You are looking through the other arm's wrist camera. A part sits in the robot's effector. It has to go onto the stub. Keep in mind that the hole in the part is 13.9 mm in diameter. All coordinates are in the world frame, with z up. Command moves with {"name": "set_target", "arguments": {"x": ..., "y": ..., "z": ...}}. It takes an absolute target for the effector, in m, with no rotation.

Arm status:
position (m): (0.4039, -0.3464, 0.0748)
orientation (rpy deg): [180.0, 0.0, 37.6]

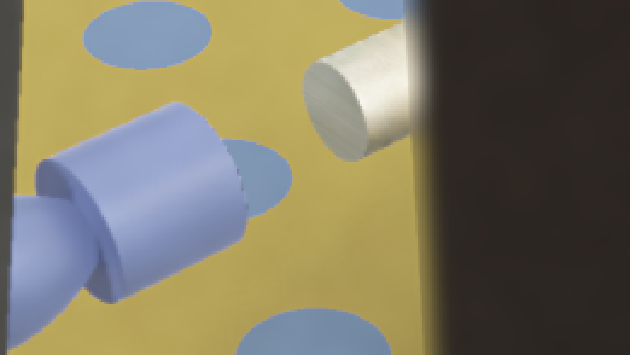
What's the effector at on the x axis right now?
0.4039

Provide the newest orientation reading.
[180.0, 0.0, 37.6]
